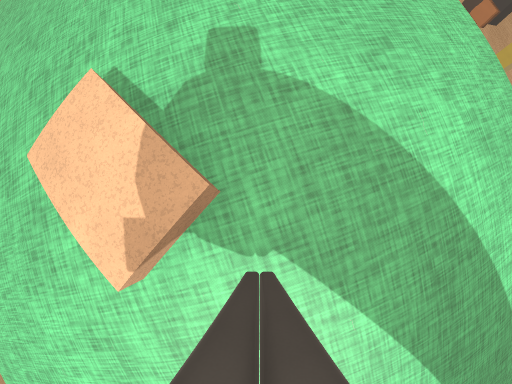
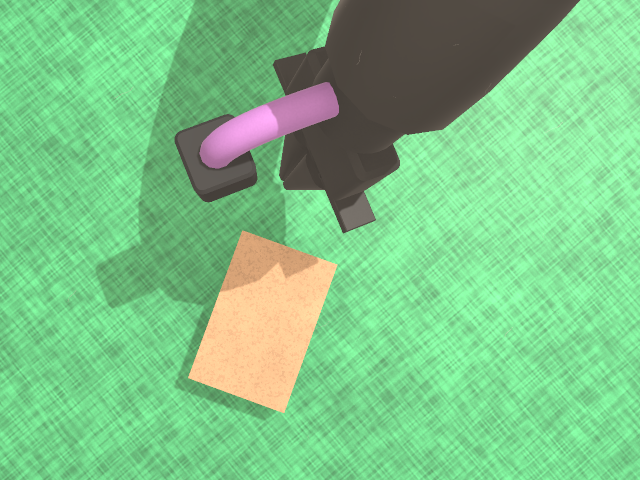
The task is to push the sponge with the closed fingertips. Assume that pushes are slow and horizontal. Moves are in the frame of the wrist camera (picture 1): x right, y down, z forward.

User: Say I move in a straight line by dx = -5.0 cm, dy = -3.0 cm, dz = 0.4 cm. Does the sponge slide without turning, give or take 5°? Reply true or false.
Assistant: true

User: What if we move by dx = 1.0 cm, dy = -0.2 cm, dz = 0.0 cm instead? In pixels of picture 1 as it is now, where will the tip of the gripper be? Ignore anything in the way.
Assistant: [282, 276]

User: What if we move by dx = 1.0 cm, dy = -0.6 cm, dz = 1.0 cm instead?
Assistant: [281, 260]

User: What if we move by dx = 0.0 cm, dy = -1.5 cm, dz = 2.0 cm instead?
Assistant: [259, 238]

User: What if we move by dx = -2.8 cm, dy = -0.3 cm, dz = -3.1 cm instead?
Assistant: [172, 303]

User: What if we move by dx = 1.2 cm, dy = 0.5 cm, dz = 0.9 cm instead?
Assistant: [284, 284]

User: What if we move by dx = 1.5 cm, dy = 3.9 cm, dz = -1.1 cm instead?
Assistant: [294, 365]
